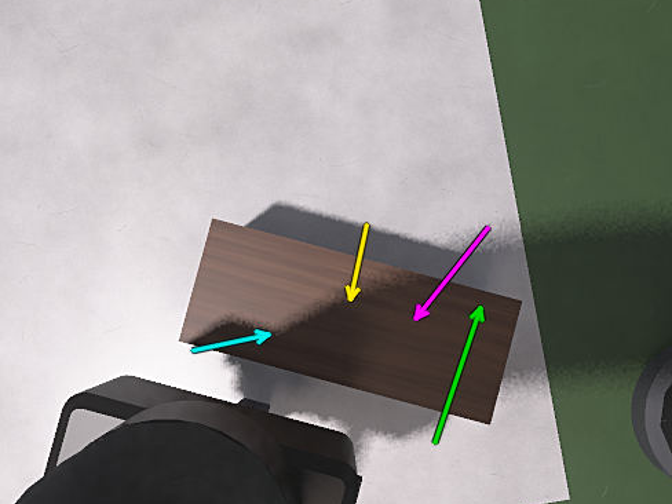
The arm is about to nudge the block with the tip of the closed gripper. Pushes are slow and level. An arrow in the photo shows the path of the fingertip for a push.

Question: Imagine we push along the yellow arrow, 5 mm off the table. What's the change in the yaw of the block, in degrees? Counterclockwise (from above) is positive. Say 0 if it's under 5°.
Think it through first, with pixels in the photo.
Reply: The push goes from (366, 224) to (350, 299).
In the photo, it goes mostly down.
The center of mass is at (348, 317).
The push's line passes through the center of mass.
Pushing down, through the center of mass, slides it with almost no turn.
Answer: 0
